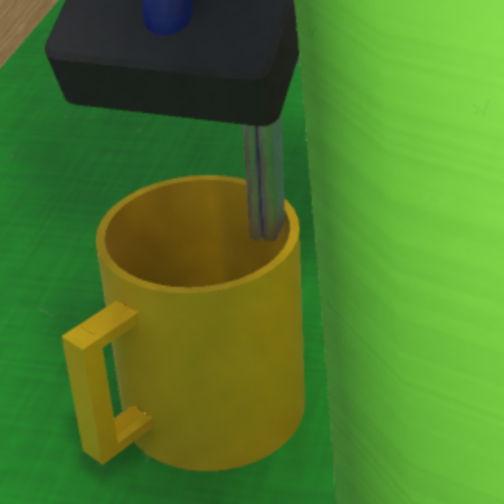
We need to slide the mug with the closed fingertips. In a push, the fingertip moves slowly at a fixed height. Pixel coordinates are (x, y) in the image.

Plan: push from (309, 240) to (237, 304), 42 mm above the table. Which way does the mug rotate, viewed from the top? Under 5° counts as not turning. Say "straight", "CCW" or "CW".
straight
